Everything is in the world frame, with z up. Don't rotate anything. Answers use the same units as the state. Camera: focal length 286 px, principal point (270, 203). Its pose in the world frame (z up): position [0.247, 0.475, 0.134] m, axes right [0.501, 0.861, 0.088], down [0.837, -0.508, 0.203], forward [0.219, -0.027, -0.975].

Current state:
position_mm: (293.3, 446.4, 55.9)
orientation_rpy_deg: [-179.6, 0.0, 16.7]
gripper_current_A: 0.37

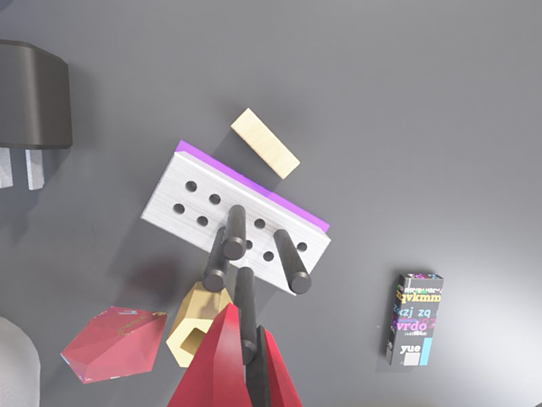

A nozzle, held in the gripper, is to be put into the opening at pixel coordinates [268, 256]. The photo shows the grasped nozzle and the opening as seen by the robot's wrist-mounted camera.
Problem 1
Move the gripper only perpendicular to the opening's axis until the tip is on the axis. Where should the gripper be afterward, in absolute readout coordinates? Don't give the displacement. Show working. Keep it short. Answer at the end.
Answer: Now at (293.3, 446.4, 55.9)
Move by (4.7, 10.1, 0.0)
x: 293.3 + 4.7 = 298.0
y: 446.4 + 10.1 = 456.5
z: 55.9 + 0.0 = 55.9
Answer: (298.0, 456.5, 55.9)
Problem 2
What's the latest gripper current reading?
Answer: 0.37 A
